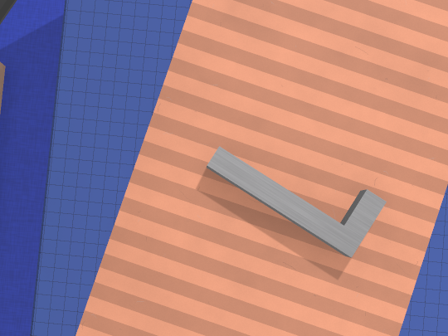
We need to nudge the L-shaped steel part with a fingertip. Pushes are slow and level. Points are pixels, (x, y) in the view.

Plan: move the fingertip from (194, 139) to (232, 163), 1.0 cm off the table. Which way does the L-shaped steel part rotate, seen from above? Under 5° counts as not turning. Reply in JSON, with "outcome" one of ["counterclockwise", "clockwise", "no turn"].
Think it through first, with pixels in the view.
In the view, it goes mostly right.
The center of mass is at (299, 204).
The push's line passes through the center of mass.
Pushing right, through the center of mass, slides it with almost no turn.
Answer: {"outcome": "no turn"}
